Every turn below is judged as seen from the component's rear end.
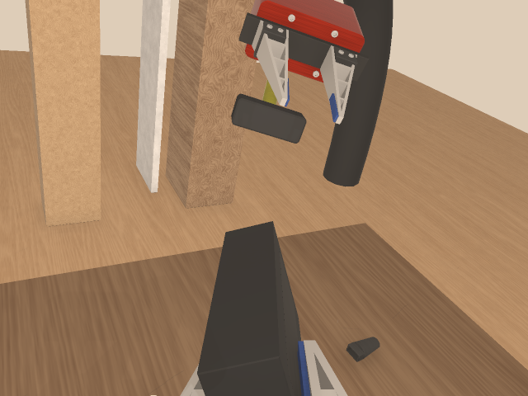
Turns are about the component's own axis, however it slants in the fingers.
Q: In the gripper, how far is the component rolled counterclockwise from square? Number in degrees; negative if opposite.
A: 14
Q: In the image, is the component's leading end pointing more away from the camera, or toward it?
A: away
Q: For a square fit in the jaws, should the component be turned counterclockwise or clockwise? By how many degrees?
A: 14° clockwise
